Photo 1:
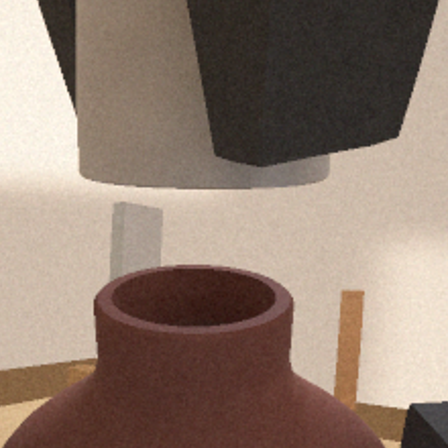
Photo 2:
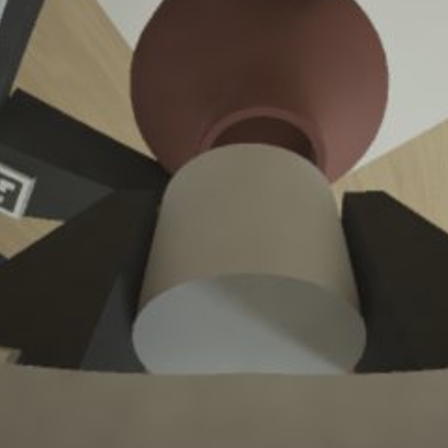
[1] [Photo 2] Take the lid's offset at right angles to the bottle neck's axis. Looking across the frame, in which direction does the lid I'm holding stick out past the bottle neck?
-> To the left.

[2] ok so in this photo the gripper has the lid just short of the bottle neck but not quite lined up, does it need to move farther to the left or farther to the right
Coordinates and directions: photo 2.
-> farther to the right

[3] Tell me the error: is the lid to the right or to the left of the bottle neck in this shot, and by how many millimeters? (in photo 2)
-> To the left, 2.6 millimeters
